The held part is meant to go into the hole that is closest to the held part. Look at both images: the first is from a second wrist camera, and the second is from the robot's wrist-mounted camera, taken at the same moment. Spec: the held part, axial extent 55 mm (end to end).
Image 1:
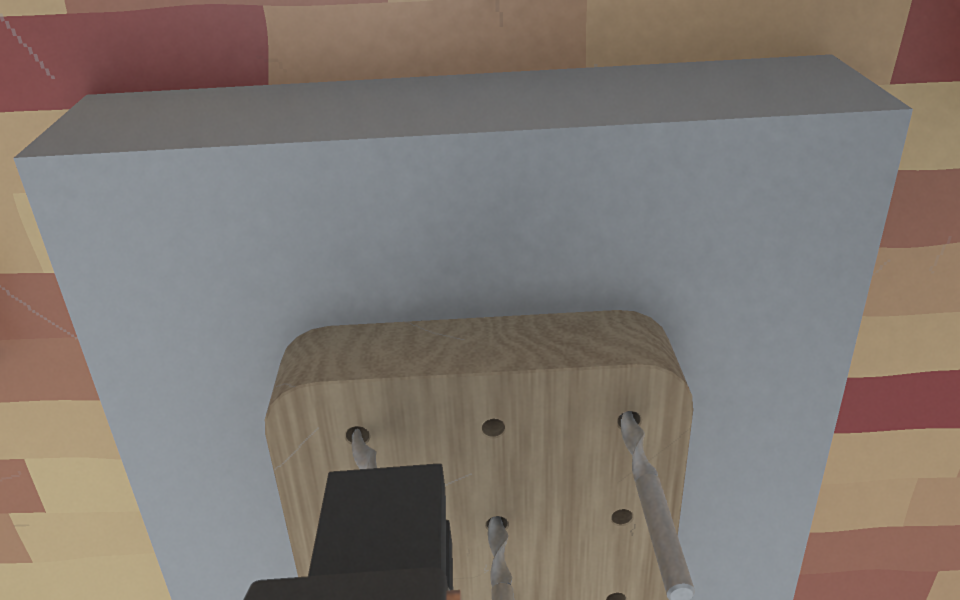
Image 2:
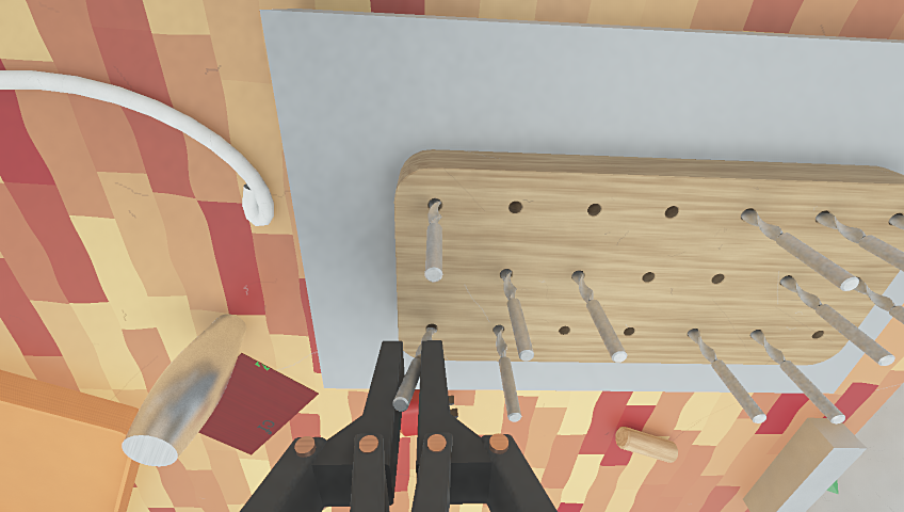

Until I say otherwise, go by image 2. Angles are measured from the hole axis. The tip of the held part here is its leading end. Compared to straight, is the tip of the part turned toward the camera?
No
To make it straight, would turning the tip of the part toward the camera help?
Yes
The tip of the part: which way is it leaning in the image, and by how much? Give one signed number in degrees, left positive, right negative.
-8°
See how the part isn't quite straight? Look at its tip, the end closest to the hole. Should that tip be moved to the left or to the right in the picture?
Left
